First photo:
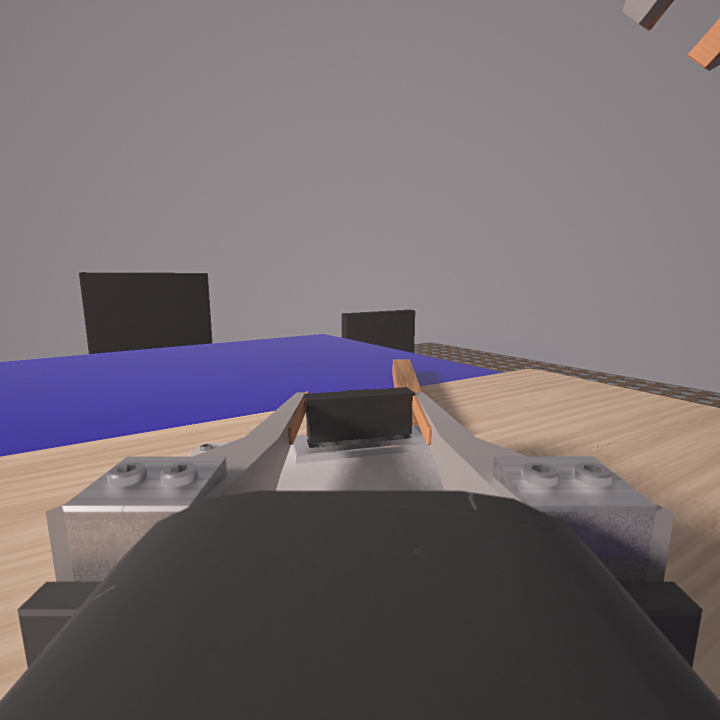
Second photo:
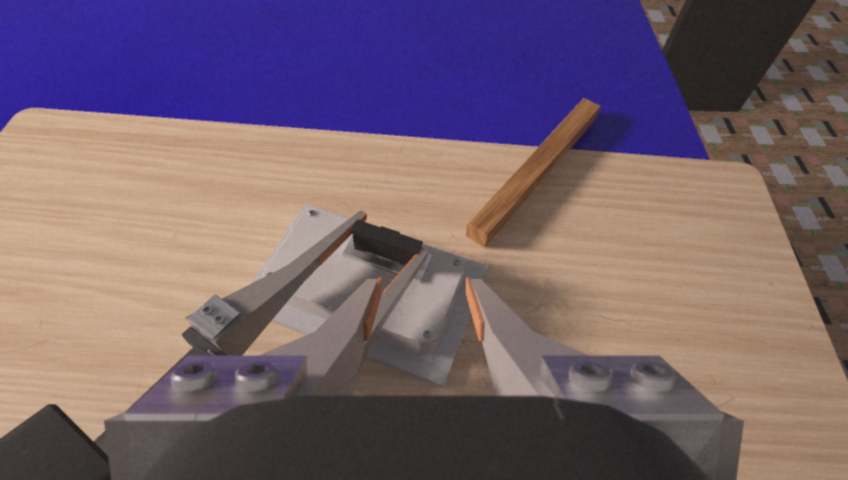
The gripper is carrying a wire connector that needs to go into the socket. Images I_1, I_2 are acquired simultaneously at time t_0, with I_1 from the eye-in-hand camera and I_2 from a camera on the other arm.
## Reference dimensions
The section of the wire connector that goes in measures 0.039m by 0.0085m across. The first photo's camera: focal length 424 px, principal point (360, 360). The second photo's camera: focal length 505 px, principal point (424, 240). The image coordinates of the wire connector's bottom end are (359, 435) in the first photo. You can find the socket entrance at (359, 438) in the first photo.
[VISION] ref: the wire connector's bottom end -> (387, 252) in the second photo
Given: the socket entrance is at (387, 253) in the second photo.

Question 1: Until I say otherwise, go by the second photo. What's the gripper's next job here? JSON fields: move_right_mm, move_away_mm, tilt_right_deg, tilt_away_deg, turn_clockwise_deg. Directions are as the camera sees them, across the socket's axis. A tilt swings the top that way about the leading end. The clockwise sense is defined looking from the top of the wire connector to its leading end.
{"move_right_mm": 0.0, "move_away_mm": -0.1, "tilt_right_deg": 0, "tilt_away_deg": 0, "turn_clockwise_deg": 0}
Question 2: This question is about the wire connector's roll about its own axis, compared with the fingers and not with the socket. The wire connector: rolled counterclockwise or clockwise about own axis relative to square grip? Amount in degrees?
counterclockwise, 14°
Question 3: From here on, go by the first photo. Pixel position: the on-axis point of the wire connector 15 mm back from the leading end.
(359, 396)
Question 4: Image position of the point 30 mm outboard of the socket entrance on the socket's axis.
(359, 361)
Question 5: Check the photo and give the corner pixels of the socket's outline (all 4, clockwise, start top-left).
(306, 439), (404, 430), (412, 438), (309, 448)
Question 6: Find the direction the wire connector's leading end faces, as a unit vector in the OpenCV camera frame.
[0.00, 0.98, 0.19]
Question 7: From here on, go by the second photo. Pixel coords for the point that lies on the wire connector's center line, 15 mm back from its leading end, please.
(386, 237)
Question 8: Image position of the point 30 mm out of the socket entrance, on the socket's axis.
(385, 223)
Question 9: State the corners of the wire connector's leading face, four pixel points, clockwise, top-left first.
(360, 236), (420, 257), (415, 268), (353, 247)
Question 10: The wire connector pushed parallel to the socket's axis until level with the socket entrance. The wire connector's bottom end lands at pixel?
(387, 253)
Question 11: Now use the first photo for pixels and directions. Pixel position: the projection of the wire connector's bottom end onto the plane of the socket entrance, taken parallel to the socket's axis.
(359, 438)
